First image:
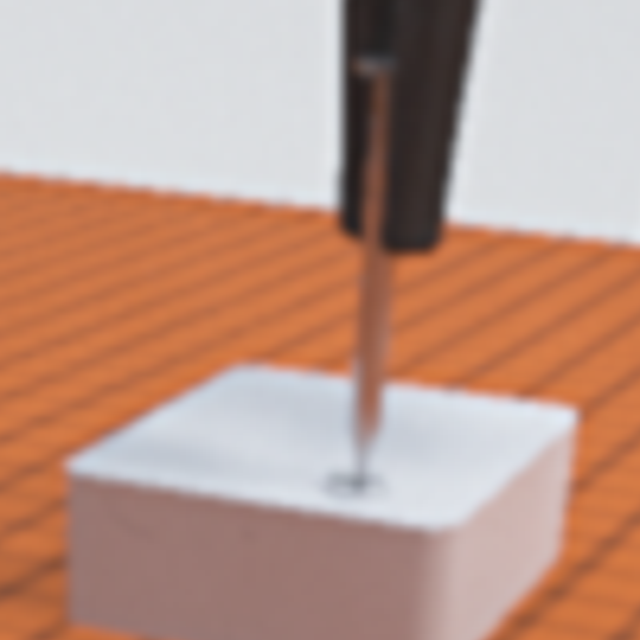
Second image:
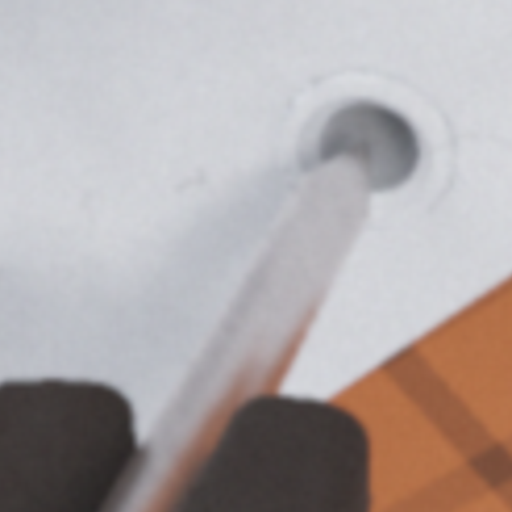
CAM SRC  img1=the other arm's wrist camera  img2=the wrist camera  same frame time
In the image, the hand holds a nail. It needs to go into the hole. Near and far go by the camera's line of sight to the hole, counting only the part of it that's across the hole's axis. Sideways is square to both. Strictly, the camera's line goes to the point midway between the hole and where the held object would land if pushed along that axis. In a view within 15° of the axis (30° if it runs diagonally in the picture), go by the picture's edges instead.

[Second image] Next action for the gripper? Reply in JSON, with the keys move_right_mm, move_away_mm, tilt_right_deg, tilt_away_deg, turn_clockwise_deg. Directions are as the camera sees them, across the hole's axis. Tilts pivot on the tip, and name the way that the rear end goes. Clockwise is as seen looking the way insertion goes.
{"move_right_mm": 0.4, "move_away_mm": 0.8, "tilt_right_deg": 0, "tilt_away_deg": 0, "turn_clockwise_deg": 0}
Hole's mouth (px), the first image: [355, 479]
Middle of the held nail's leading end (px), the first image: [361, 477]
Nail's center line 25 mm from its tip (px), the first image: [376, 294]
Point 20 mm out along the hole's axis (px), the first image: [368, 333]
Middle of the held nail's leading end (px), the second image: [364, 146]
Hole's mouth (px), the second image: [364, 156]
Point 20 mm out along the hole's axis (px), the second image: [264, 337]
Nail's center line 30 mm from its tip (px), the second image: [196, 445]
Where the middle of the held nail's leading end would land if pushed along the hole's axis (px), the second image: [364, 145]
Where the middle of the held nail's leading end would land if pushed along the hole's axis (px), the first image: [361, 478]
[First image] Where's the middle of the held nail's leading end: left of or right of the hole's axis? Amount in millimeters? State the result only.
Right, 0.8 mm
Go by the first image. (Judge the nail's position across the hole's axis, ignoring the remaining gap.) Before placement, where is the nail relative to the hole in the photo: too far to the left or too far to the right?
It's too far to the right.
